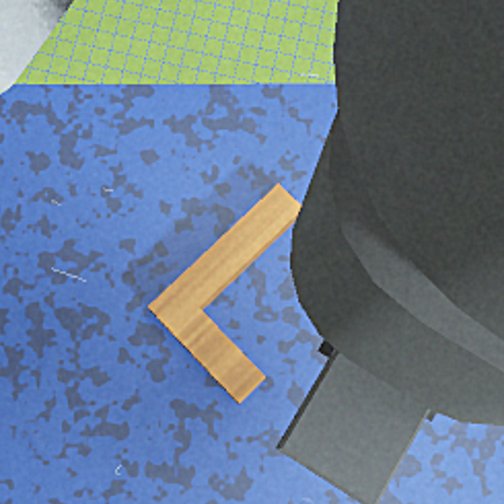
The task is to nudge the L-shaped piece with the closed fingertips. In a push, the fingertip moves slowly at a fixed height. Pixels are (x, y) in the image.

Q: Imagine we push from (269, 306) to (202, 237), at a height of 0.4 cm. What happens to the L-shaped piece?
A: It slides, and turns counterclockwise by about 20° (seen from above).
